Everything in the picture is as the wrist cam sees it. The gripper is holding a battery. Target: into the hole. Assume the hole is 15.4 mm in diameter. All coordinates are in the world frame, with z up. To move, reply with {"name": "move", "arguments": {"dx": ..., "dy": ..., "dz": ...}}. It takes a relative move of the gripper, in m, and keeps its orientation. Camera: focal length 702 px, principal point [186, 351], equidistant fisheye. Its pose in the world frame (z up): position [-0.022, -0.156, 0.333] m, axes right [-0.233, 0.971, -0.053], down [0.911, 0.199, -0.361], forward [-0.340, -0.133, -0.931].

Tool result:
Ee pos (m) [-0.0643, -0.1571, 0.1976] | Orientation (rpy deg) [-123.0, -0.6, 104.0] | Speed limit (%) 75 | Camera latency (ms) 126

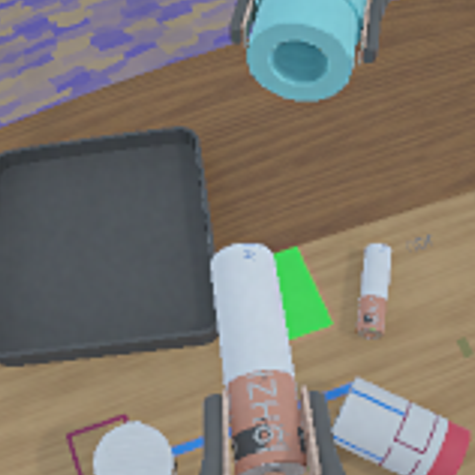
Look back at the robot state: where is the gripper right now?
[-0.0643, -0.1571, 0.1976]
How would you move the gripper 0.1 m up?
{"name": "move", "arguments": {"dx": 0.0000, "dy": 0.0000, "dz": 0.1000}}
